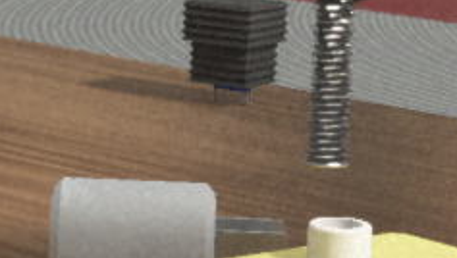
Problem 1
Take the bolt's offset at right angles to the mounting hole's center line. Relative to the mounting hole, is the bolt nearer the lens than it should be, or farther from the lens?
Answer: Nearer
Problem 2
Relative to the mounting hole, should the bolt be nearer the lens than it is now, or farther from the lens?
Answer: Farther
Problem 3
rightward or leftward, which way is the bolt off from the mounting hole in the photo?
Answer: leftward
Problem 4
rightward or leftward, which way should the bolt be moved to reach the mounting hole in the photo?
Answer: rightward
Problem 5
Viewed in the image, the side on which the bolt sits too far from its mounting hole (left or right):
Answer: Left
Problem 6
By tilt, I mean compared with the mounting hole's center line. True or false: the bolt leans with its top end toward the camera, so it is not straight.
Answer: False
